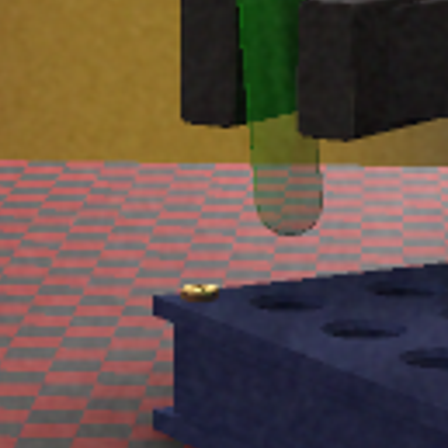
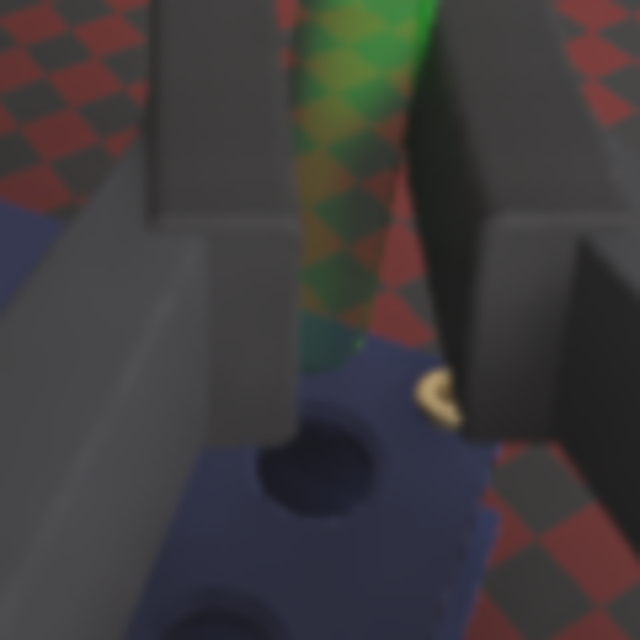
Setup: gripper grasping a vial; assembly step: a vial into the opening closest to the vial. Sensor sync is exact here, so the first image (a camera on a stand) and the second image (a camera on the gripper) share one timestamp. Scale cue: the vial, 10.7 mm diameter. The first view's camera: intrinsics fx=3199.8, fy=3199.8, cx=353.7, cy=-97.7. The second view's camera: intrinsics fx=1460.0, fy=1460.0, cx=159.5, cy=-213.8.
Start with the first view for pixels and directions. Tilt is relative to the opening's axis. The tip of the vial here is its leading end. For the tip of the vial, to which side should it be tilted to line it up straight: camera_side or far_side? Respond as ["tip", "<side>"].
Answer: ["tip", "far_side"]
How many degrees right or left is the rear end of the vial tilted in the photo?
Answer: 6° left.
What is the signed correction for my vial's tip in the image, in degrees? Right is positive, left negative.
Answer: -6°
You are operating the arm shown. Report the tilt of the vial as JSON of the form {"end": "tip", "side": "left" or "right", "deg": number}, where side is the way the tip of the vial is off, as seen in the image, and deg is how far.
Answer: {"end": "tip", "side": "right", "deg": 6}
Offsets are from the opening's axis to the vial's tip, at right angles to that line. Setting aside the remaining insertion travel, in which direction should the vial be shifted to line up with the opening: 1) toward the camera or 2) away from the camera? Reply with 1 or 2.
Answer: 2
